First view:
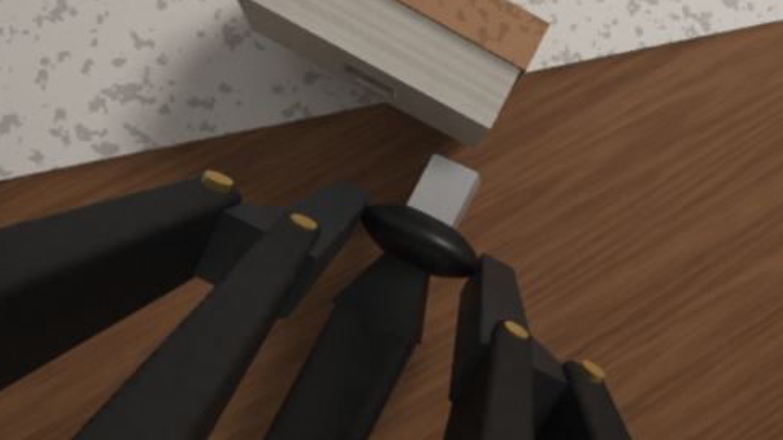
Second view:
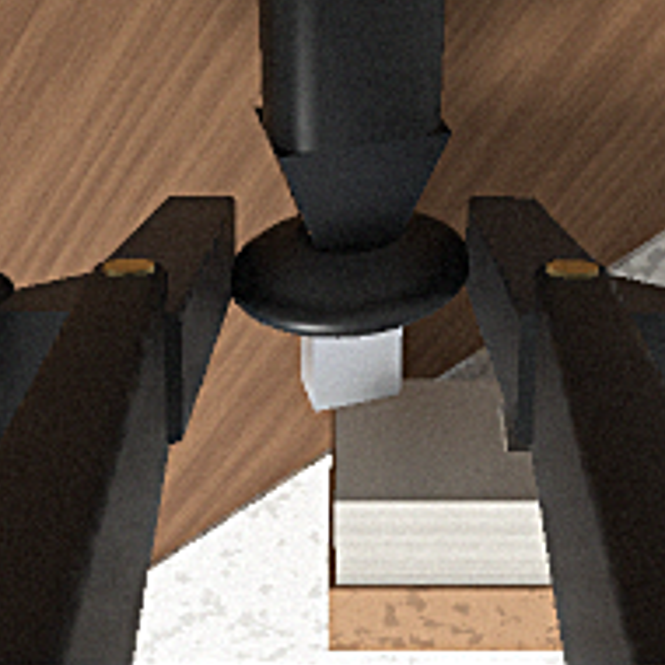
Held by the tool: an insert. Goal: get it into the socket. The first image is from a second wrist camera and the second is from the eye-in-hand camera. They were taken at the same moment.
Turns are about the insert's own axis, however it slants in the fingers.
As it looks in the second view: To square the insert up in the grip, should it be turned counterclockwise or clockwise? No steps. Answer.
Clockwise

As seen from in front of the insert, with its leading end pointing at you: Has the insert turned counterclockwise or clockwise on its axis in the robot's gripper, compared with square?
Clockwise

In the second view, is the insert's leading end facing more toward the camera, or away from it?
Away
